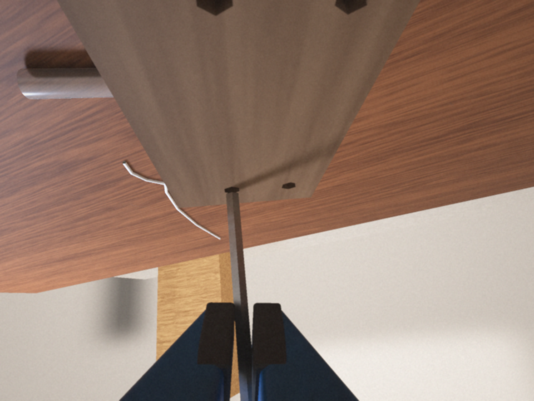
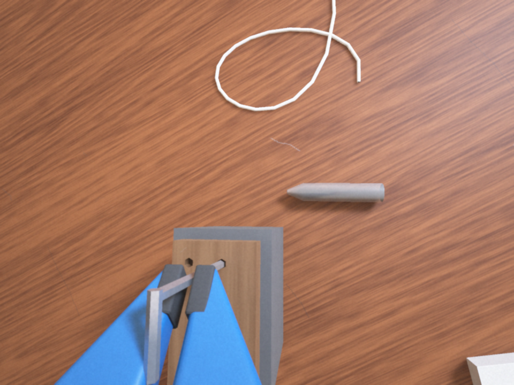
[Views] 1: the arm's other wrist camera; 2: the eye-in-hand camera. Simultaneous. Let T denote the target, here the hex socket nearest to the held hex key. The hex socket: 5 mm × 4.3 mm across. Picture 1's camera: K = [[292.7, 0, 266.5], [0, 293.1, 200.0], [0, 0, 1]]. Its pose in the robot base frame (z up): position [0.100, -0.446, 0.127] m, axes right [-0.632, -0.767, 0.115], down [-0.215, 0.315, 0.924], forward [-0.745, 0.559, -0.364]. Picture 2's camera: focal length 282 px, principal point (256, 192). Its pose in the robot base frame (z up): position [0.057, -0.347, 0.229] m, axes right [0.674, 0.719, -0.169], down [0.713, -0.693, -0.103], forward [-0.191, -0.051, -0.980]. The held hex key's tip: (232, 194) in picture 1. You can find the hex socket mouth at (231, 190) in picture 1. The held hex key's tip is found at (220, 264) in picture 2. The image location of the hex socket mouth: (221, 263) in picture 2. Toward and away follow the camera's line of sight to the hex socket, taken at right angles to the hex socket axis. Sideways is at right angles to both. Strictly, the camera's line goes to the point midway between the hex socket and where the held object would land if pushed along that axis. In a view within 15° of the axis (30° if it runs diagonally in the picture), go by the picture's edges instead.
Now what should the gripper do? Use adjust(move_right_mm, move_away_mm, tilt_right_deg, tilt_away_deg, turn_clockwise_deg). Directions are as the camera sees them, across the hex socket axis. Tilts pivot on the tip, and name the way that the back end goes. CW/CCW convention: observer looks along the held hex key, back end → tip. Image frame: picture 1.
adjust(0.0, 0.1, 0, 0, 0)
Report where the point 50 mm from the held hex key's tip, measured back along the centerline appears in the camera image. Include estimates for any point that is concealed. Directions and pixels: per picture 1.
(247, 394)
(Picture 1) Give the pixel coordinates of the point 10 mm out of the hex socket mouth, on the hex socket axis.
(234, 222)
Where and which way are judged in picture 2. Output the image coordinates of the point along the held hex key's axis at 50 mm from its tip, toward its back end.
(173, 287)
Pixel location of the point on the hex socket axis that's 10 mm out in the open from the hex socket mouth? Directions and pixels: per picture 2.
(215, 267)
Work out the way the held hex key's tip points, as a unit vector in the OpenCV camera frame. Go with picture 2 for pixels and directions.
[0.17, 0.10, 0.98]
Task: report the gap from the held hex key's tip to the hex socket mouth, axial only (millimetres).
1.4 mm
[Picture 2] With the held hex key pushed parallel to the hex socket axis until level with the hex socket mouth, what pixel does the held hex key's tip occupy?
(221, 264)
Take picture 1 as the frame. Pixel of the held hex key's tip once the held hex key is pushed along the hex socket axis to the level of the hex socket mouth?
(231, 189)
